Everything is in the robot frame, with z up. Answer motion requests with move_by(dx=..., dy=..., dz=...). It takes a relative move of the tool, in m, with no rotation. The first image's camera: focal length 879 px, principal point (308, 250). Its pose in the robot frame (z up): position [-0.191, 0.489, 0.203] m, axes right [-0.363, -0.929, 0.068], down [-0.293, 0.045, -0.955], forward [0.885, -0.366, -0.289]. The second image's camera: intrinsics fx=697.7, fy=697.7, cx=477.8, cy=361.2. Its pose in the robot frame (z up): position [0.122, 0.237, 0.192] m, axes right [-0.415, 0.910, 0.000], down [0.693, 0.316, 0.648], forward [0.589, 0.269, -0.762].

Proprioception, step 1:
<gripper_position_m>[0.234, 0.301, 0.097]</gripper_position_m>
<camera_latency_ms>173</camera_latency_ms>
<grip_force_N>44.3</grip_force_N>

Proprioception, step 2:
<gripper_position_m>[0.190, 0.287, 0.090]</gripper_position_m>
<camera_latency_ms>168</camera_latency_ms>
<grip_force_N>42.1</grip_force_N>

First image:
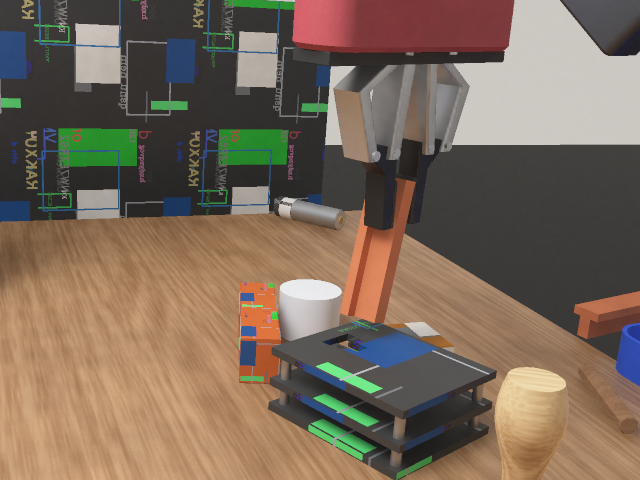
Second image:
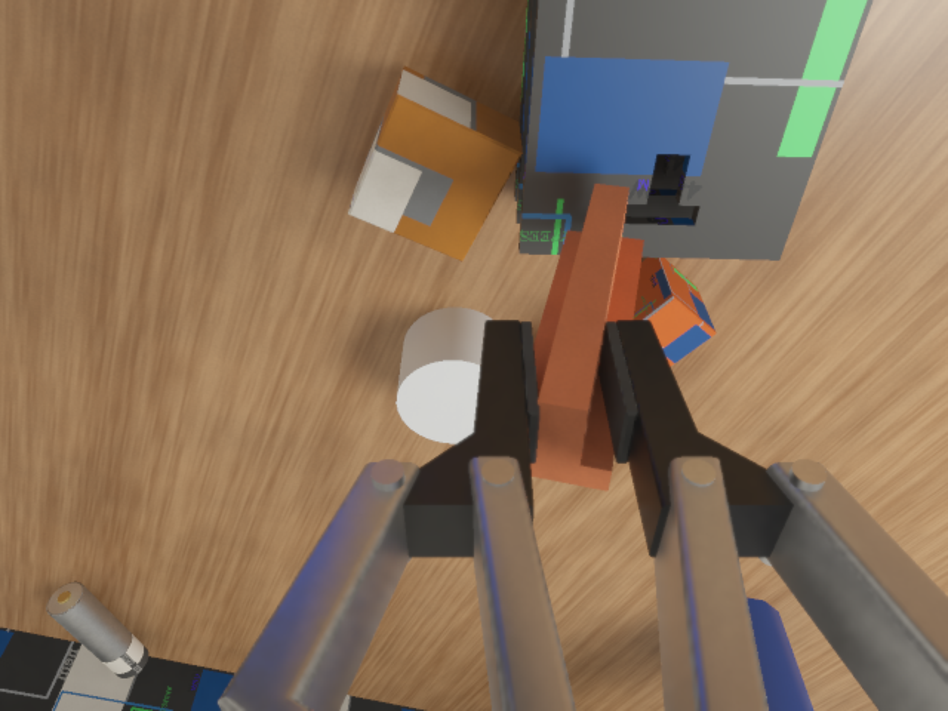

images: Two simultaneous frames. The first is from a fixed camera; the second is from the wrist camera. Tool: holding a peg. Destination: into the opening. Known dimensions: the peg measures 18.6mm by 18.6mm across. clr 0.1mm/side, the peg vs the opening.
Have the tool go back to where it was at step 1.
move_by(dx=0.044, dy=0.014, dz=0.007)
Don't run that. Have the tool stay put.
move_by(dx=0.000, dy=0.000, dz=0.000)
